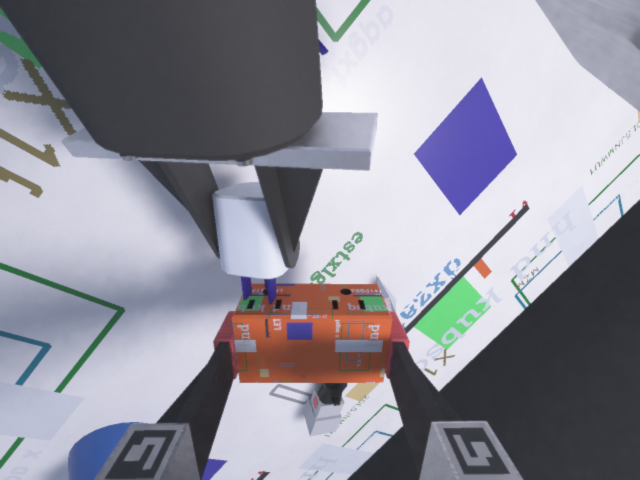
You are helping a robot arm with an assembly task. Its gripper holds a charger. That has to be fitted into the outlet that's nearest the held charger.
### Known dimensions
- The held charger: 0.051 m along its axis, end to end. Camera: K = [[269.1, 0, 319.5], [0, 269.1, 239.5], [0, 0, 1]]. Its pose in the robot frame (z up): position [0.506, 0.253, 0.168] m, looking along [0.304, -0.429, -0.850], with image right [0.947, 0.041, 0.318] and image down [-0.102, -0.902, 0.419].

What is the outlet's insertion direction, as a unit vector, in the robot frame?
[0.00, -1.00, 0.07]

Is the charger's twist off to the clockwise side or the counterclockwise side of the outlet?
clockwise

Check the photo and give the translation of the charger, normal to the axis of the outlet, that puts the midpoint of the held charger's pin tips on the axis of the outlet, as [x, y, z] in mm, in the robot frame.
[0.5, 0.1, 1.7]

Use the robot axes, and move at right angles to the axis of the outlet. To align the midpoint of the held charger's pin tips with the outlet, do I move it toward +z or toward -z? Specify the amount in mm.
+z, 1.7 mm
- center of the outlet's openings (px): [266, 297]
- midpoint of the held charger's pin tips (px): [264, 293]
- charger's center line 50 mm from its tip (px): [257, 191]
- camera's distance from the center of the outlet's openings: 13.7 cm
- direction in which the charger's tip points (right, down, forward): [-0.02, 0.93, 0.37]
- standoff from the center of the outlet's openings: 1.7 mm
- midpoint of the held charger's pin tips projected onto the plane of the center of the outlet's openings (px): [264, 296]
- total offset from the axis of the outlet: 1.8 mm
